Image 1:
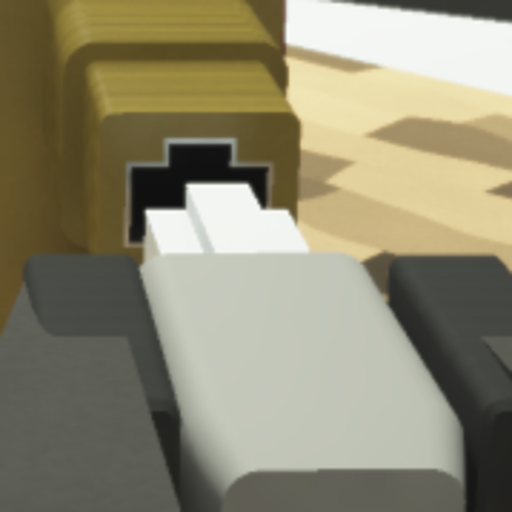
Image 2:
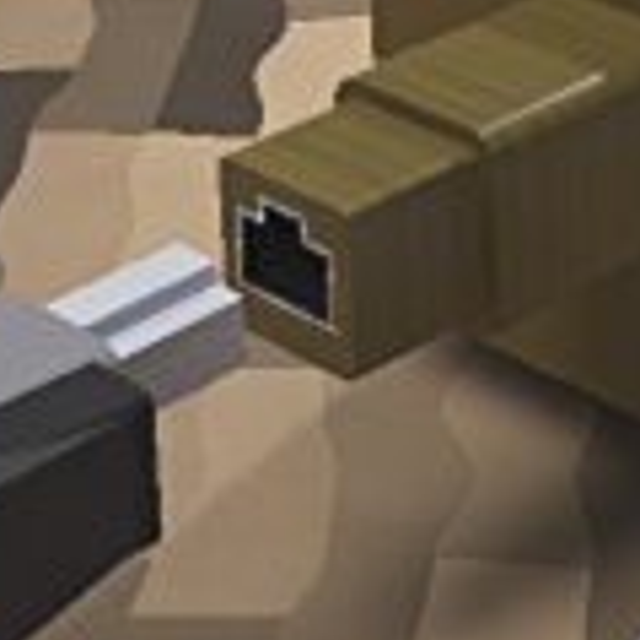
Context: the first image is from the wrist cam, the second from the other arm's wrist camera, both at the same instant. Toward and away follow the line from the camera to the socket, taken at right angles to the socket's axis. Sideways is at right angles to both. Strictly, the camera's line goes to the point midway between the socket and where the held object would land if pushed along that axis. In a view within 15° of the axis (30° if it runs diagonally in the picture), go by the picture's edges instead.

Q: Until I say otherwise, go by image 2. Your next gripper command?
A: It's lined up and straight, so push it straight in.
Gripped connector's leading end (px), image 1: (214, 246)
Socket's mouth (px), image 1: (198, 205)
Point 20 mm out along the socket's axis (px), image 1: (236, 297)
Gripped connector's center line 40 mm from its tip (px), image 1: (322, 498)
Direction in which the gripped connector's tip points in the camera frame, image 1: [-0.02, -0.24, 0.97]
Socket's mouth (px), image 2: (285, 268)
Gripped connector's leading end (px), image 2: (202, 307)
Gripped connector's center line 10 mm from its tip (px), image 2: (113, 352)
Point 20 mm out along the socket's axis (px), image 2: (108, 352)
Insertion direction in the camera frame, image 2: [0.71, -0.25, 0.65]
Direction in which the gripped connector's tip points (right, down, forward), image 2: [0.70, -0.27, 0.66]
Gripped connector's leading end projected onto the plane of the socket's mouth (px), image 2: (284, 268)
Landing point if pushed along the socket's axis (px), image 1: (197, 205)
